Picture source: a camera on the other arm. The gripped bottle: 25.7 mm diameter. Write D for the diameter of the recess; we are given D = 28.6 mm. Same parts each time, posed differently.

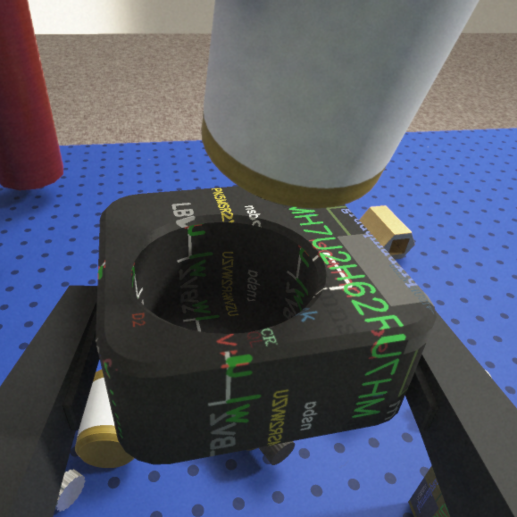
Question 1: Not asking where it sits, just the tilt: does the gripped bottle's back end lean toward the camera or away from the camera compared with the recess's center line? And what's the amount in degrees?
Toward, 17°
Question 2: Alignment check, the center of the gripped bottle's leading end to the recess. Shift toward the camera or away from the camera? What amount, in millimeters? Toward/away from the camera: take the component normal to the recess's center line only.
Toward, 6.7 mm

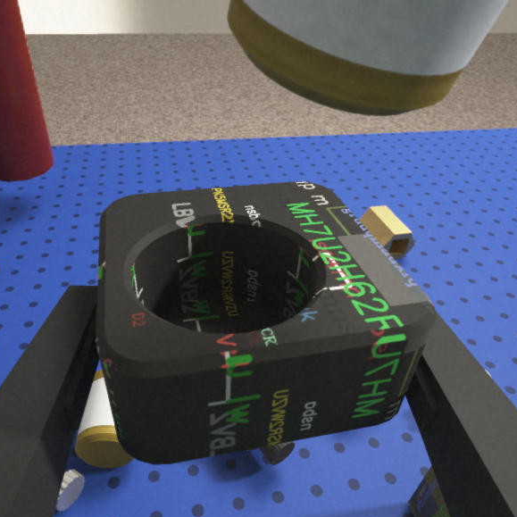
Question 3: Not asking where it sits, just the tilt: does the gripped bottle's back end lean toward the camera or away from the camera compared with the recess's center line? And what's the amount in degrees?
Toward, 13°

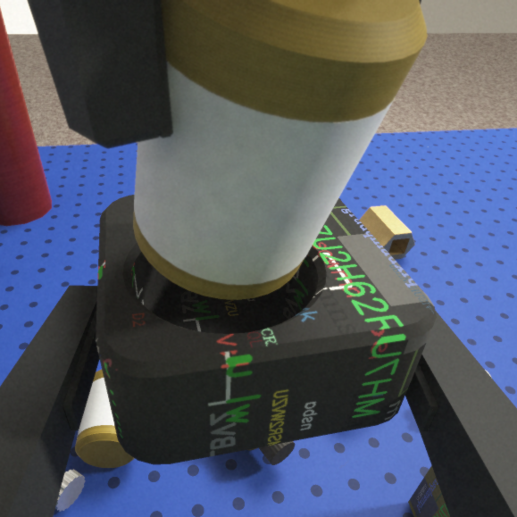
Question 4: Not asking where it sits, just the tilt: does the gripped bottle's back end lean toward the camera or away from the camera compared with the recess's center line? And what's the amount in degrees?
Toward, 16°
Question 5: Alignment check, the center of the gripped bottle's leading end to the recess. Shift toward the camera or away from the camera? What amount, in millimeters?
Toward, 1.9 mm
